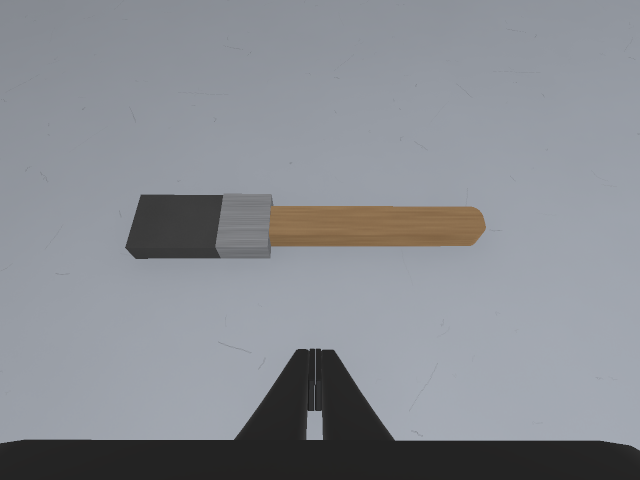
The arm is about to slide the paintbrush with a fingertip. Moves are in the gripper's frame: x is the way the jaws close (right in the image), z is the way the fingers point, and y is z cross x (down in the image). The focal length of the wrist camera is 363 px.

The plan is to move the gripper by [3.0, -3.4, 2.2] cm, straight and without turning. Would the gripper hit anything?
No
